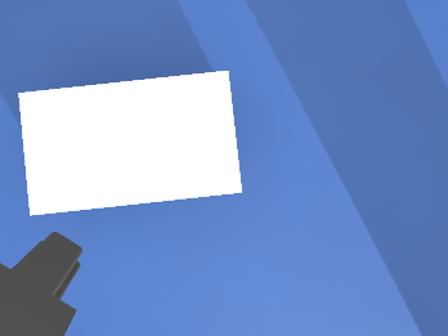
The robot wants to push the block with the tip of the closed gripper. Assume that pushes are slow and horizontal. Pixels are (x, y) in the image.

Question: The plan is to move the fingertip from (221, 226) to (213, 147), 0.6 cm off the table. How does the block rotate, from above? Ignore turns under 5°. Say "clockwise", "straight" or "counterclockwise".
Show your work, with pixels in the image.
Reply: In the image, it goes mostly up.
The center of mass is at (134, 139).
The push's line passes right of the center of mass.
Pushing up, right of the center of mass, turns it counterclockwise.
Answer: counterclockwise
